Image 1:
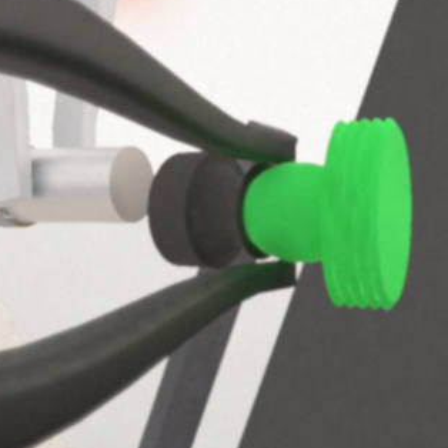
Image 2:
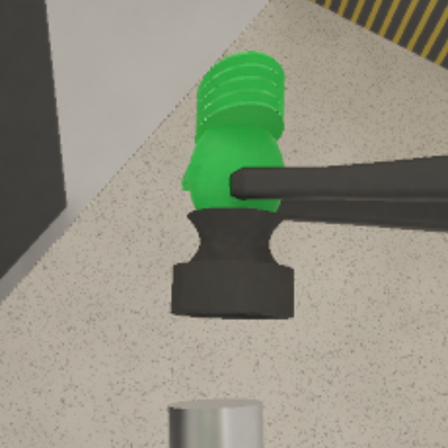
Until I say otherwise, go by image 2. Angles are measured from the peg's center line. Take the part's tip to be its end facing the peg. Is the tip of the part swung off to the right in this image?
No.
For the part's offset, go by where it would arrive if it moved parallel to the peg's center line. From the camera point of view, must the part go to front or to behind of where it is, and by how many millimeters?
To front, 6.5 mm
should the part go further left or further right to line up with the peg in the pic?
further left
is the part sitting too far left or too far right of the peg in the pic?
too far right
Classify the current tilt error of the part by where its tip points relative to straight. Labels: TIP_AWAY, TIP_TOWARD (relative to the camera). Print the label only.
TIP_TOWARD
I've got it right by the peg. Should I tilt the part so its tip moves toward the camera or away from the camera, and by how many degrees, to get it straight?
Tip away from the camera, 2°
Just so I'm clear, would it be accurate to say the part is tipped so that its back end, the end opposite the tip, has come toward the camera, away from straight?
No
